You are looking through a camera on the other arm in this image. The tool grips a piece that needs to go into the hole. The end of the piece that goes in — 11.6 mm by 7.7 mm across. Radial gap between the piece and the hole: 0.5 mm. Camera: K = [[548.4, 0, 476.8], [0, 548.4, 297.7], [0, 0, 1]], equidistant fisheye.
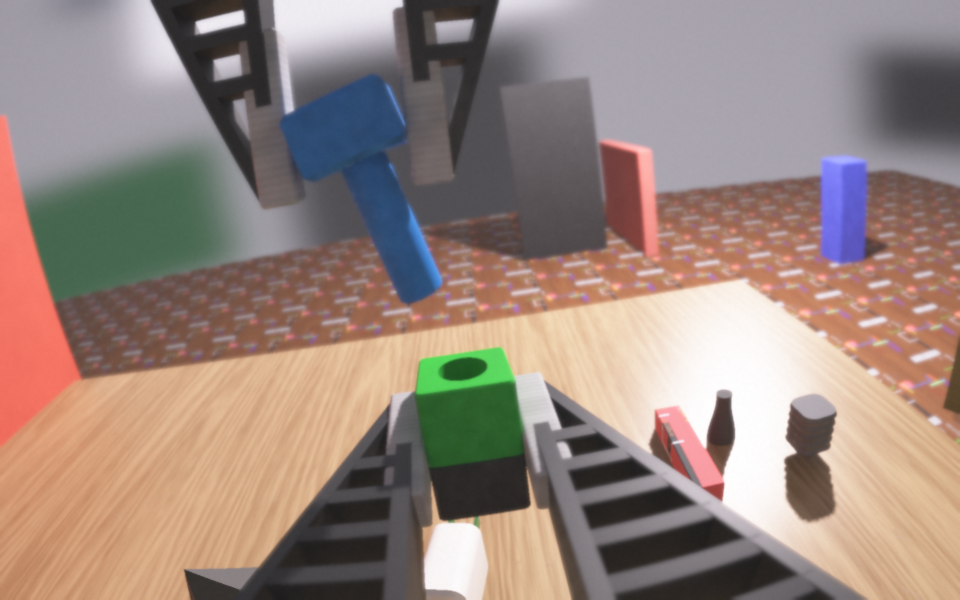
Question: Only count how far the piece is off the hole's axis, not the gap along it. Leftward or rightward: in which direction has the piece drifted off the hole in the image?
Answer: Leftward
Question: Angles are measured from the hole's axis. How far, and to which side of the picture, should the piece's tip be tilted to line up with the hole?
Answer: 15° to the left
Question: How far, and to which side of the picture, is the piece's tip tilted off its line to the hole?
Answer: 15° to the right
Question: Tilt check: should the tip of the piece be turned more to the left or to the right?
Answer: left
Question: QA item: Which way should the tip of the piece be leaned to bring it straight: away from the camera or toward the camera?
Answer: The tip should be leaned 5° toward the camera.
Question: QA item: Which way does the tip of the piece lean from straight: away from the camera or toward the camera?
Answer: The tip leans 5° away from the camera.
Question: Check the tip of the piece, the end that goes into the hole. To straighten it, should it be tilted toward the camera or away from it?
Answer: Toward the camera
